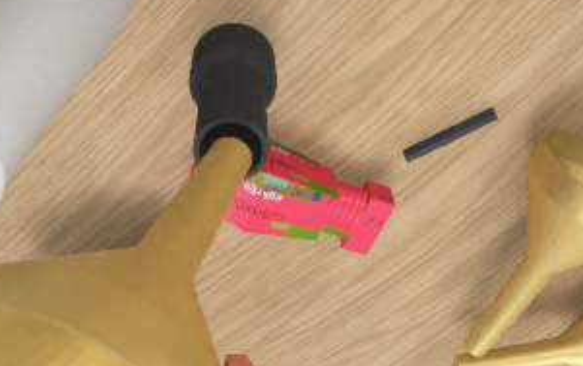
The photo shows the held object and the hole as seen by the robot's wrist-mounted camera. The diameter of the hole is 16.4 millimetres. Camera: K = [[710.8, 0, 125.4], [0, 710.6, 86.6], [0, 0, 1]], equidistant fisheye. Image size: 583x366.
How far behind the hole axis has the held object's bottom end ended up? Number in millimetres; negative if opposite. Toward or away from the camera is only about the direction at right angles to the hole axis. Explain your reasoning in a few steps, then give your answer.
Tip at x=231, y=156, hole at x=230, y=150
Gap along the axis ≈ 9.2 mm
Pushed straight in, it lands at x=232, y=136
Its miss has a component of 14.3 px toward the viewer
Scale that way ≈ 3.39 px/mm
Offset = 14.3 / 3.39 = 4.2 mm
Answer: -4.2

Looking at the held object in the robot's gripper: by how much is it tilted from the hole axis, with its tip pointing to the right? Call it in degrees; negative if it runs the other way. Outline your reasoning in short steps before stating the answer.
Tip at x=231, y=156
50 mm back along its center line: x=148, y=288
If it were straight, that would be at x=224, y=301
The difference has a component of 76.8 px to the left
At about 5.44 px/mm, that's 76.8 / 5.44 = 14.1 mm
Its tail end leans asin(14.1 / 50) = 16° that way, so its tip points to the right
Answer: 16
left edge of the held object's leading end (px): x=210, y=152
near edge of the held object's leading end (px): x=232, y=137
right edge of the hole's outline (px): x=262, y=151
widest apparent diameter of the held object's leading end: 43 px
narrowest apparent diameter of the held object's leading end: 35 px
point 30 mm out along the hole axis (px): x=227, y=222
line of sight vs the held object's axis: 35°
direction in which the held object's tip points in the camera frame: [0.42, -0.42, 0.81]
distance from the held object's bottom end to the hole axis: 4.2 mm
